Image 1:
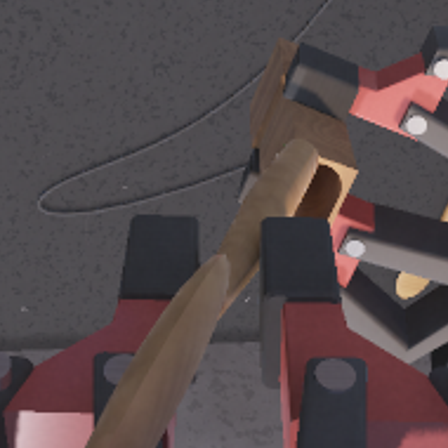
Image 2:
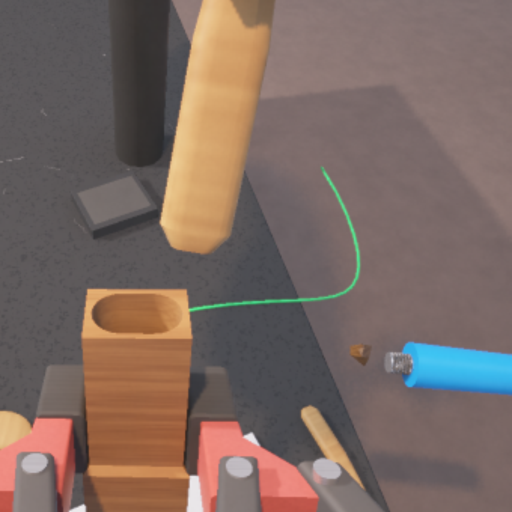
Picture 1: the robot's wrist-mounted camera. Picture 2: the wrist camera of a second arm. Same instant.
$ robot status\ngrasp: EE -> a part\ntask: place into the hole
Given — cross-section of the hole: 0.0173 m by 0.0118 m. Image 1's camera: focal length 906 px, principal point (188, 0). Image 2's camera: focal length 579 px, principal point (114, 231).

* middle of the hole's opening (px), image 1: (310, 197)
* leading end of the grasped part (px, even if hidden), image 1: (296, 166)
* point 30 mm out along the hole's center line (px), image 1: (323, 280)
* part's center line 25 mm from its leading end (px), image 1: (275, 199)
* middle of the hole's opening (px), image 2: (136, 312)
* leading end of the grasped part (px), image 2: (191, 248)
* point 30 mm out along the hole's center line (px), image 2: (137, 169)
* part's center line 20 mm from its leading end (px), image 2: (211, 145)
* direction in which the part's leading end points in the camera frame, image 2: [-0.15, 0.96, 0.26]
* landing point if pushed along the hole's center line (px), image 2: (189, 286)
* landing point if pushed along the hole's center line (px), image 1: (293, 145)

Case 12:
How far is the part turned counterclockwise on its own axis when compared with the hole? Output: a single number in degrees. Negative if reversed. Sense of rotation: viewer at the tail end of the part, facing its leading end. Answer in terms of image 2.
-2

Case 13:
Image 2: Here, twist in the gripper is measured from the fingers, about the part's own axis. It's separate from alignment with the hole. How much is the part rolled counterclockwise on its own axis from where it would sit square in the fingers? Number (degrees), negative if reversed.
-24

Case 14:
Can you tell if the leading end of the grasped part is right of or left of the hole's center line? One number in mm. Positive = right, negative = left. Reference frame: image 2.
10

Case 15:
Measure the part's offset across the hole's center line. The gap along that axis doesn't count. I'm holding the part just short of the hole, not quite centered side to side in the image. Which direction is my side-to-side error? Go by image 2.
Rightward.

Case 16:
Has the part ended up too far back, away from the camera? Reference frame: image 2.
Yes

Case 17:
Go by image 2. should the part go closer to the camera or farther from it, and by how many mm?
closer to the camera, 9 mm

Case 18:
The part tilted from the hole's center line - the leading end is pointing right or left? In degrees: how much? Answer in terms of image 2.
8 degrees left

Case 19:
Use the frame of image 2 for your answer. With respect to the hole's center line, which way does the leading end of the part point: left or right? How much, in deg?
8 degrees left

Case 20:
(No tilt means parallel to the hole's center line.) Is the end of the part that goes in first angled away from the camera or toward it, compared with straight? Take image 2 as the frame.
toward

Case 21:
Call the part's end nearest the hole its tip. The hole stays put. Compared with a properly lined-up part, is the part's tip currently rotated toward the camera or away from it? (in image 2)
The tip is rotated 18° toward the camera.
